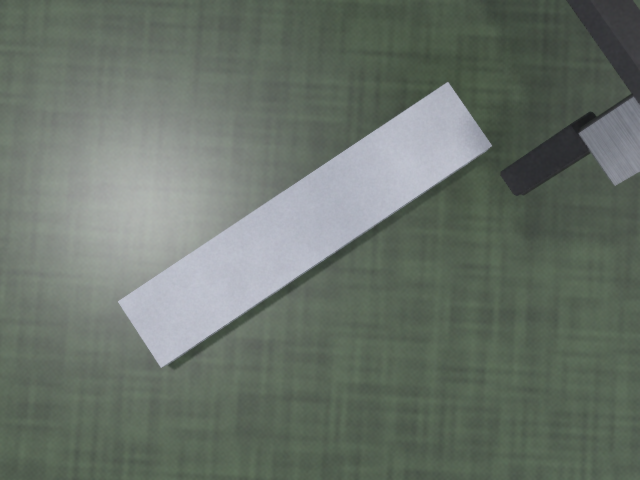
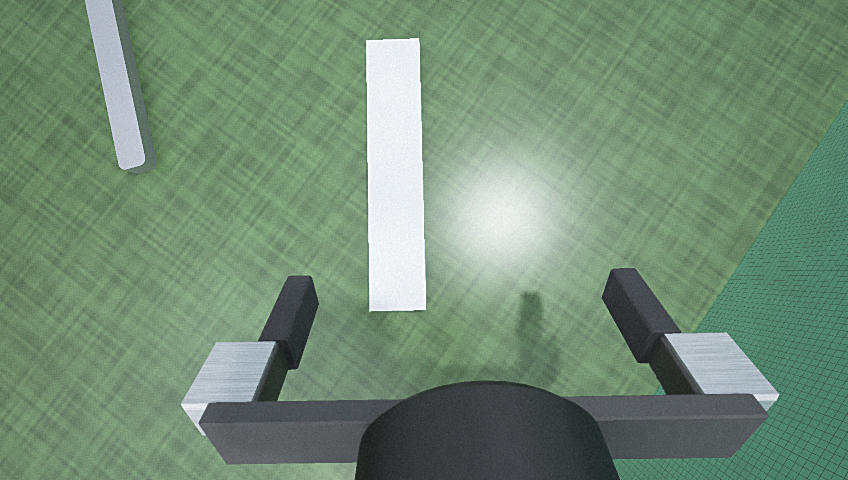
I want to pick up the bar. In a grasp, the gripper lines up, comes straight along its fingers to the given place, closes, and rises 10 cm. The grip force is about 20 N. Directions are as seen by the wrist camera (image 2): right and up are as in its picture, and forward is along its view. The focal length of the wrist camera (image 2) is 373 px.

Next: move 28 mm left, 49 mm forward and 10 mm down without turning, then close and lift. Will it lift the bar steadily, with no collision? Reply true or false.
false
